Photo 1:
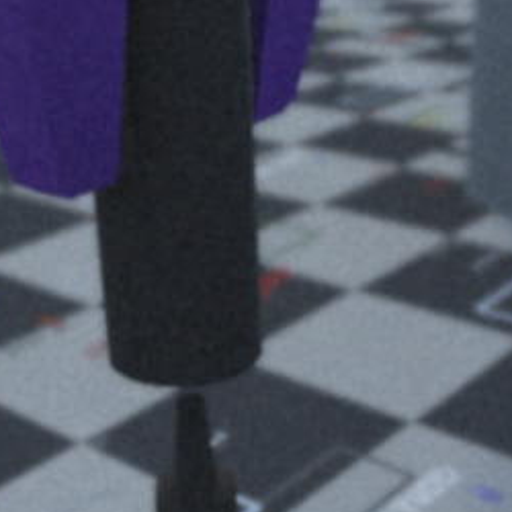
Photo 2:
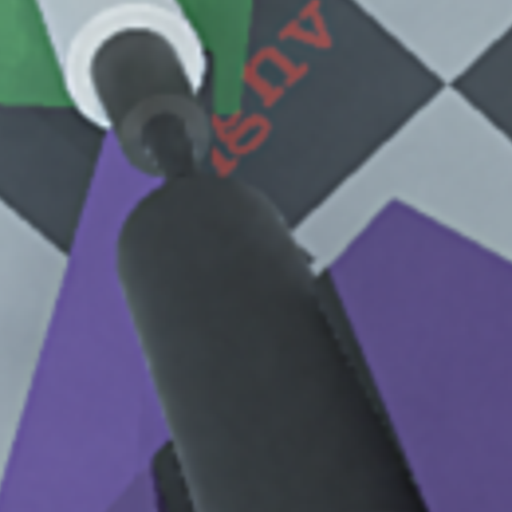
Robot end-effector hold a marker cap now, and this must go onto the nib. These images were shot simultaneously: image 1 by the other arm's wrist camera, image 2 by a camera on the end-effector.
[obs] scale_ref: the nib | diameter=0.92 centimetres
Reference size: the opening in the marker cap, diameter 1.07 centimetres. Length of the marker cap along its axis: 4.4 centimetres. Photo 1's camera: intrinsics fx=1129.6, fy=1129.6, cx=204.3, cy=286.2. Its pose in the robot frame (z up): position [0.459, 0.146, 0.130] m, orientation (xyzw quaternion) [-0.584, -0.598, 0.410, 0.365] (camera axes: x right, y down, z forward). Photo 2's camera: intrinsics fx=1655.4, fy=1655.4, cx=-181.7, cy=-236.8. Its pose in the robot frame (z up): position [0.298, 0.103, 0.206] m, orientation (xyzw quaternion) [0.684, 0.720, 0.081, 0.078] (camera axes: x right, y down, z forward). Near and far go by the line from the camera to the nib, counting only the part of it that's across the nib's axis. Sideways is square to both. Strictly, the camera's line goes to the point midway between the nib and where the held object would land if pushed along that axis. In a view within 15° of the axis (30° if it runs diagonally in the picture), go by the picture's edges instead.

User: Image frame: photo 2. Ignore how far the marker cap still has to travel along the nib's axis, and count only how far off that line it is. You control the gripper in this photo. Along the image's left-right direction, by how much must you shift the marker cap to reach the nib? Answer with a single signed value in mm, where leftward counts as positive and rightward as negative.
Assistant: -1 mm
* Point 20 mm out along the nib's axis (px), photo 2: [248, 316]
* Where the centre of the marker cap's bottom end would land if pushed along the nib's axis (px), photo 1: [189, 413]
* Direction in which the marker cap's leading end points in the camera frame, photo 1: [0.06, 0.93, 0.35]
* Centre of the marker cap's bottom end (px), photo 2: [202, 254]
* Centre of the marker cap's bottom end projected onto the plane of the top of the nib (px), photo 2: [185, 216]
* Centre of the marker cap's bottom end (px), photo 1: [186, 355]
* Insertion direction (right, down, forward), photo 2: [0.00, -0.22, 0.97]
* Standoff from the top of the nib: 6 mm
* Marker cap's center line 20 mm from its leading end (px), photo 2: [262, 388]
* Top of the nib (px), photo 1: [190, 399]
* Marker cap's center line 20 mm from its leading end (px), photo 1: [171, 143]
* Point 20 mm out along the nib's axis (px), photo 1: [180, 204]

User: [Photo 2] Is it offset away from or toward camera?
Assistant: Away

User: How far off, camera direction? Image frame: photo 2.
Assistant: 2 mm too far from the camera.
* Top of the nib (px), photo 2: [189, 187]

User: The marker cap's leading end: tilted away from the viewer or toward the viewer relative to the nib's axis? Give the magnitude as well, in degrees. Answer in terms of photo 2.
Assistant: 3° away

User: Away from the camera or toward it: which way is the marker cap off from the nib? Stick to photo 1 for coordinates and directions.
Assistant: toward

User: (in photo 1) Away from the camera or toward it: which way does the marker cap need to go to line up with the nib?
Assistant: away
